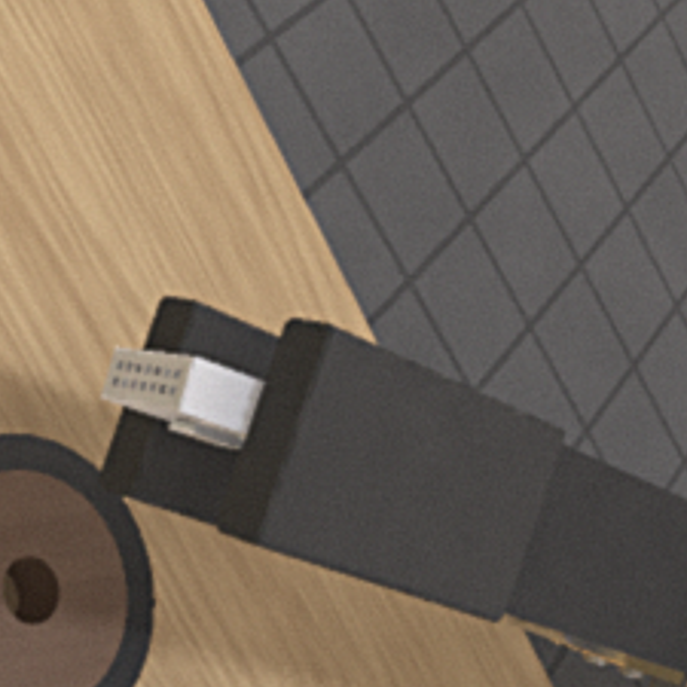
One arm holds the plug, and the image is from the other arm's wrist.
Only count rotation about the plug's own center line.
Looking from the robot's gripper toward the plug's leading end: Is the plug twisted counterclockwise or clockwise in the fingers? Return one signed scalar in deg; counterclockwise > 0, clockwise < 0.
-3
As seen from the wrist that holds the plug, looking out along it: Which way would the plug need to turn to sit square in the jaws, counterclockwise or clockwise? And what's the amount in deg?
counterclockwise, 3°
